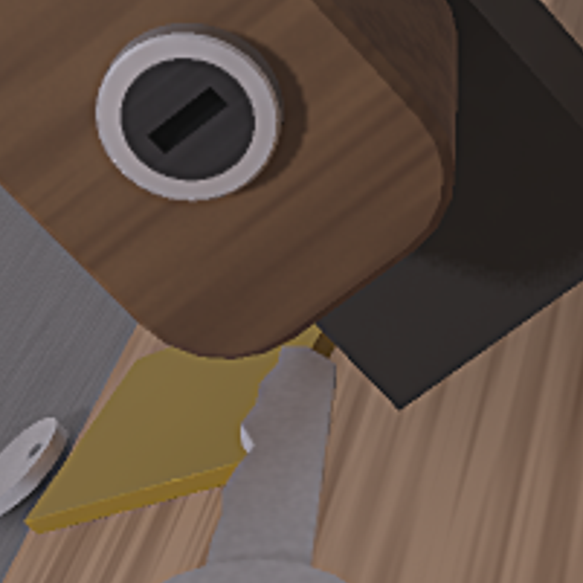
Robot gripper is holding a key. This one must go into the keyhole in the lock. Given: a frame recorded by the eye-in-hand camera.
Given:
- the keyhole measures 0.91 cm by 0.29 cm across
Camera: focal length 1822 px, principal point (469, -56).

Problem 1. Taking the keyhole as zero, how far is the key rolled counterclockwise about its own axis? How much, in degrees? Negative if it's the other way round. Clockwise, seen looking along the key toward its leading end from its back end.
-39
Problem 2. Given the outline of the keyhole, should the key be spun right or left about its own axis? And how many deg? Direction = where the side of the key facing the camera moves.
39° left
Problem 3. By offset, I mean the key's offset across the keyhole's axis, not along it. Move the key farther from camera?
No
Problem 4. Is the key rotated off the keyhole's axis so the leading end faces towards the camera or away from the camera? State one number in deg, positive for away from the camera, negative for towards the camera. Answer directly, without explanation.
0
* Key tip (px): (295, 356)
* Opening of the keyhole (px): (187, 120)
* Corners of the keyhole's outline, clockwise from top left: (147, 135), (210, 85), (228, 104), (165, 154)
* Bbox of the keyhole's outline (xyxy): [147, 85, 228, 154]
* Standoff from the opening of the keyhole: 24 mm
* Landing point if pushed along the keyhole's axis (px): (314, 237)
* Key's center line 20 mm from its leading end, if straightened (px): (274, 482)
